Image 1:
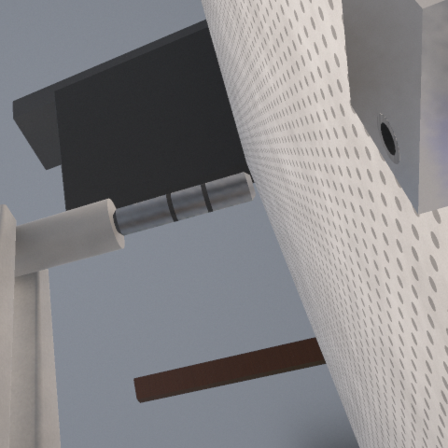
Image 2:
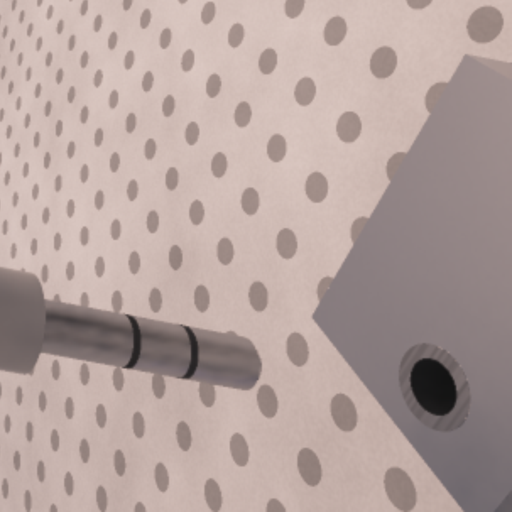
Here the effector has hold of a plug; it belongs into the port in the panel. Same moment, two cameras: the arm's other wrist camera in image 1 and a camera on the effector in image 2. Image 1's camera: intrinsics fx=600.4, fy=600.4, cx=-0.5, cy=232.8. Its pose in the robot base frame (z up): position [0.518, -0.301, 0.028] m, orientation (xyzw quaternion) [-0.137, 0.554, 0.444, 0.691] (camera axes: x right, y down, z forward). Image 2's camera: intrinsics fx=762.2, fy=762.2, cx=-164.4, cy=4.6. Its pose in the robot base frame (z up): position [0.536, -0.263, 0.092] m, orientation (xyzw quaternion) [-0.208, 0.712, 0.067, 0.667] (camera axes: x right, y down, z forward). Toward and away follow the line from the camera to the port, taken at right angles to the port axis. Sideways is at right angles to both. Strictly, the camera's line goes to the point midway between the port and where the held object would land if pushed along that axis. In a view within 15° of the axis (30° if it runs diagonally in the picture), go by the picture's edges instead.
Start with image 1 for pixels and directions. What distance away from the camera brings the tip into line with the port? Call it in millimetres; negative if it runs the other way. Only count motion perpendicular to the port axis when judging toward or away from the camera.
-0.4
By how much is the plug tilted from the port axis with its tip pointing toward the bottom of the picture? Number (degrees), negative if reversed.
2
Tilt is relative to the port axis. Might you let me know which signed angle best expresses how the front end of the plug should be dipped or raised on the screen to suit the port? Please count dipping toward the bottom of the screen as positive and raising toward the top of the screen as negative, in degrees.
-2°
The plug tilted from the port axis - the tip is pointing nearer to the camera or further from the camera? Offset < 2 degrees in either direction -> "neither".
neither
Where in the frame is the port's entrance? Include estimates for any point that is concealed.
(388, 138)
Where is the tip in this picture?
(252, 185)
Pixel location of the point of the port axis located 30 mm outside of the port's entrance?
(231, 189)
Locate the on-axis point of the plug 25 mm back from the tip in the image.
(137, 217)
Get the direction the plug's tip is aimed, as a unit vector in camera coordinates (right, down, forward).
[0.89, -0.27, -0.36]
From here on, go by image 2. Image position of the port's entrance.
(433, 386)
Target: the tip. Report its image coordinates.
(250, 364)
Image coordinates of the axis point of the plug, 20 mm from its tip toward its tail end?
(102, 336)
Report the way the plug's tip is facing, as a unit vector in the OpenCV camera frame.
[0.98, 0.21, 0.07]
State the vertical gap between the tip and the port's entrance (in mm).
25.8
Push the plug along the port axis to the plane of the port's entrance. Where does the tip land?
(431, 390)
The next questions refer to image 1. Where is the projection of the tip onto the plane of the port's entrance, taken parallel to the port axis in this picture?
(388, 141)
